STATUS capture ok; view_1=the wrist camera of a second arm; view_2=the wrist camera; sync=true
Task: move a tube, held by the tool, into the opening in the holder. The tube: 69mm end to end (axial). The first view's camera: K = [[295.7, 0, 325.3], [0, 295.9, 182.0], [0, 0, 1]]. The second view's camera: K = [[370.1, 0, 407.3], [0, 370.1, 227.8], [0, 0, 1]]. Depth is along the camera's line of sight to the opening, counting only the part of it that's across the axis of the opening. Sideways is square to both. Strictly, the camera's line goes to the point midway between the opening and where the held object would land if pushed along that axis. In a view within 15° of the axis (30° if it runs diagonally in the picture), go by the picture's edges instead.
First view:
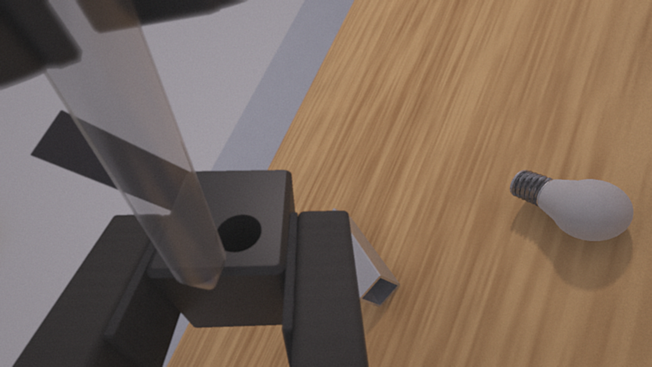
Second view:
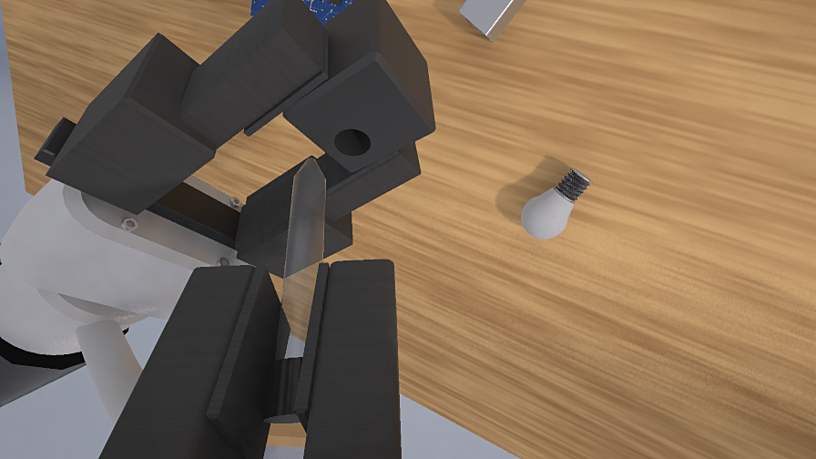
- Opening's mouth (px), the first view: (238,232)
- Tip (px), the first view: (210,284)
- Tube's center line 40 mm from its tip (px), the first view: (117,95)
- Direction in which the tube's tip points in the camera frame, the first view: [-0.02, 0.73, 0.68]
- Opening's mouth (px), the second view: (352,143)
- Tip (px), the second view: (311,160)
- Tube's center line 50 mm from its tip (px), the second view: (300,322)
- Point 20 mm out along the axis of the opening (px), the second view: (350,197)
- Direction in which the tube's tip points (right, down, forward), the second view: [-0.10, -0.82, 0.56]
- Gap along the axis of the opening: 2 mm
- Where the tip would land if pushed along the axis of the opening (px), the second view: (311,156)
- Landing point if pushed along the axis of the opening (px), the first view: (213,287)
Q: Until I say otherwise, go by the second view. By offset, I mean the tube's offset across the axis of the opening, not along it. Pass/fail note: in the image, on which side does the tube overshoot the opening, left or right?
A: Left
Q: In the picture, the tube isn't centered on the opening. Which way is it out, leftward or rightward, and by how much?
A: Leftward, 11 mm
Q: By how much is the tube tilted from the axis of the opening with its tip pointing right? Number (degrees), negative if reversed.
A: -2
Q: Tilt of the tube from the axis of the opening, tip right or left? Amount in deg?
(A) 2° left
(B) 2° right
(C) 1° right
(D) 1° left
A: A
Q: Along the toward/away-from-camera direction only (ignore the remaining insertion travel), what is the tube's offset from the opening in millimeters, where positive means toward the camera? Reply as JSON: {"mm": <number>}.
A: {"mm": -7}
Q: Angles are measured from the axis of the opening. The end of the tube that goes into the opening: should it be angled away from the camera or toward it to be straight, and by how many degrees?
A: Toward the camera, 2°
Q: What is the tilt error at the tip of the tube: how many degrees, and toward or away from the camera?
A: 2° away from the camera
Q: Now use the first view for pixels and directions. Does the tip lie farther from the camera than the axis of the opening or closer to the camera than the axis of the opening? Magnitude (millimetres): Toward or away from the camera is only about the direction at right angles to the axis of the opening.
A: Closer, 10 mm
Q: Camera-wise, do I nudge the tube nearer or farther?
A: farther
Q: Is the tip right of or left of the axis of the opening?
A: Left
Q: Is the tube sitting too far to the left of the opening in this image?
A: Yes
